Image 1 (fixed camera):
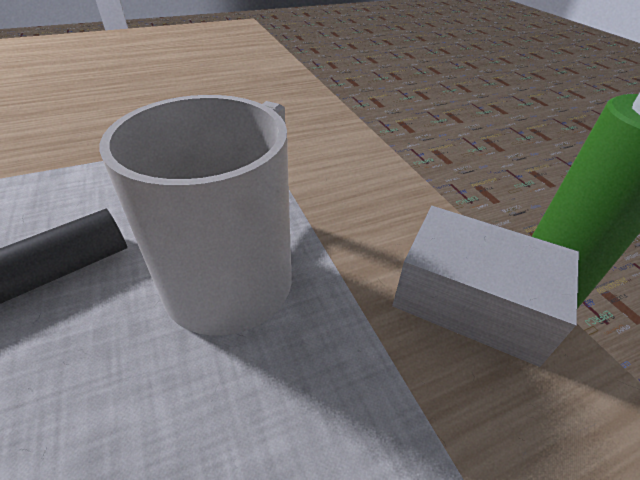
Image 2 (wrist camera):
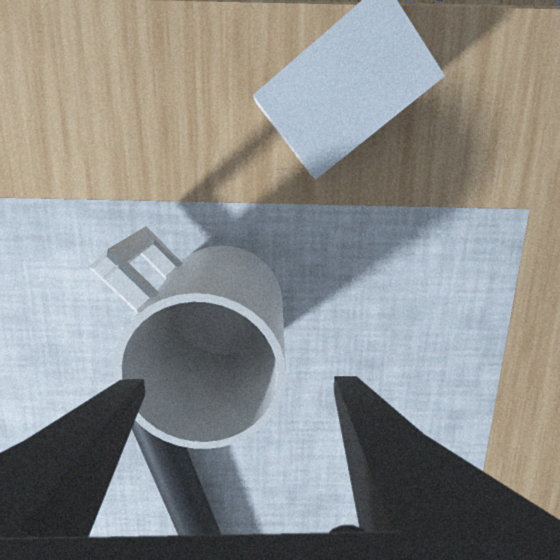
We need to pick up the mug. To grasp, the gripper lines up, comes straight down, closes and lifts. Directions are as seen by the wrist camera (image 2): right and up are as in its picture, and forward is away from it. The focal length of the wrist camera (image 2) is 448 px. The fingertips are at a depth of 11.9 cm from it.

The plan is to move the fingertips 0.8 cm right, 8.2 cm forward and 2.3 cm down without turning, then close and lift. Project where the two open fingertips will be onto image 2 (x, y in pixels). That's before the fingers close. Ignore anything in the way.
(217, 394) and (328, 393)

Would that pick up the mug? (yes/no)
yes

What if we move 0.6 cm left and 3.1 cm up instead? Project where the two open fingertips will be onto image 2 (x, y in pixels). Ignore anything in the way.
(122, 267) and (311, 265)

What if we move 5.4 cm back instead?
(33, 473) and (377, 467)

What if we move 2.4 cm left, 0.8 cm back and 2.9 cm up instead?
(38, 274) and (242, 272)

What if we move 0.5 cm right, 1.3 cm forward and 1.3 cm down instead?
(176, 421) and (347, 419)

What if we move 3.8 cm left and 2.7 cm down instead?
(1, 487) and (190, 484)

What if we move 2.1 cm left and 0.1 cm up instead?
(66, 380) and (255, 377)

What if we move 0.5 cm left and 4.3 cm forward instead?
(167, 357) and (306, 355)

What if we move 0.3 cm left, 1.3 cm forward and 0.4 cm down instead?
(149, 389) and (319, 386)
